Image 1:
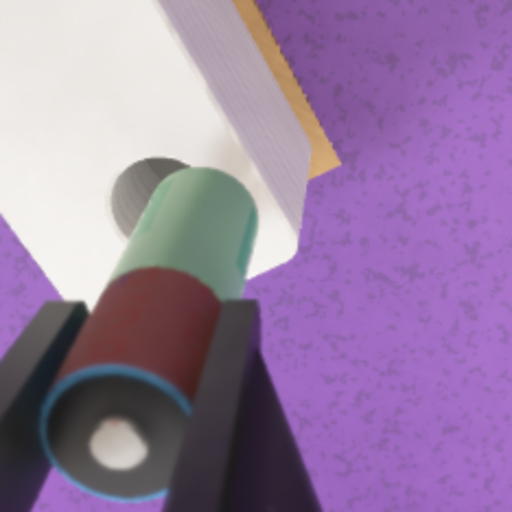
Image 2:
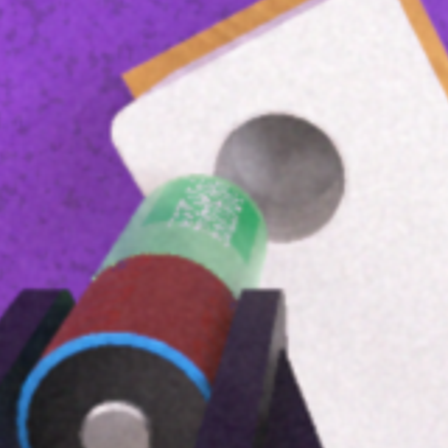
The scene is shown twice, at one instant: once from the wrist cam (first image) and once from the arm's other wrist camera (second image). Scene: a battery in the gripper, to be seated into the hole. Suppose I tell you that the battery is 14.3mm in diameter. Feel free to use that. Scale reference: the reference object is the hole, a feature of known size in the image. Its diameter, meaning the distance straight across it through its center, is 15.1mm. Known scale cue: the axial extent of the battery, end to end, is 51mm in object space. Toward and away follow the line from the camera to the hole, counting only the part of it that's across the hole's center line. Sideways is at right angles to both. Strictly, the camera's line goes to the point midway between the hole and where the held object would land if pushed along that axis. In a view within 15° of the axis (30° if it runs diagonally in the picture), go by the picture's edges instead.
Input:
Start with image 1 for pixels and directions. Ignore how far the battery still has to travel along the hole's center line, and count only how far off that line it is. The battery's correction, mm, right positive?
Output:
-5 mm
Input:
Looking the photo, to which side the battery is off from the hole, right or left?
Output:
Right
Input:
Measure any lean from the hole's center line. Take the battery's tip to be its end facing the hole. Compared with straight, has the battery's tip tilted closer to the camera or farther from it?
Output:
Farther from the camera.
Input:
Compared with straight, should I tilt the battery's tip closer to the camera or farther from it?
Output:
Closer to the camera.
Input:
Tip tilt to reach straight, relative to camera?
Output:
2° toward the camera.
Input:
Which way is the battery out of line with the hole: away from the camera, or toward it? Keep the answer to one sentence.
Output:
It is out of line toward the camera.
